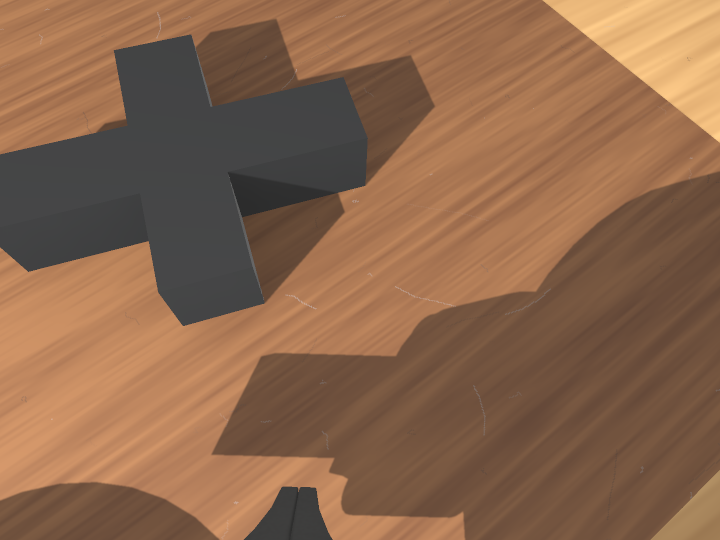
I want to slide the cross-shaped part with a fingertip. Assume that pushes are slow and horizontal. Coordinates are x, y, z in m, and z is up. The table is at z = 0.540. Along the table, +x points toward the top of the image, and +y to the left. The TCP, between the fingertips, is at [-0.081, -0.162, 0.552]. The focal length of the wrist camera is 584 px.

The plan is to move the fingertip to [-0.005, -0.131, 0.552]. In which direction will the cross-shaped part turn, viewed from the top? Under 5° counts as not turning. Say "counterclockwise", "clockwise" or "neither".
neither
